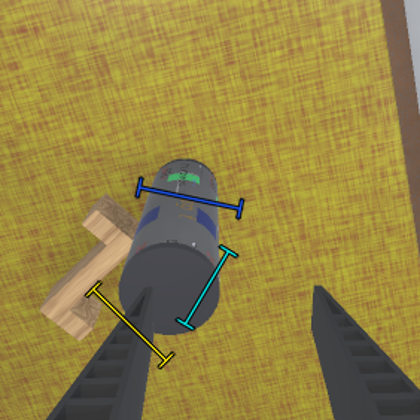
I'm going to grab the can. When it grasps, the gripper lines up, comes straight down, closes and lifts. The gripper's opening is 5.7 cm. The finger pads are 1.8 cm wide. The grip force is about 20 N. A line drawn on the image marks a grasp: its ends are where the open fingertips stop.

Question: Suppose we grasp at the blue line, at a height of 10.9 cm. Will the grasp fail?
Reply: Yes
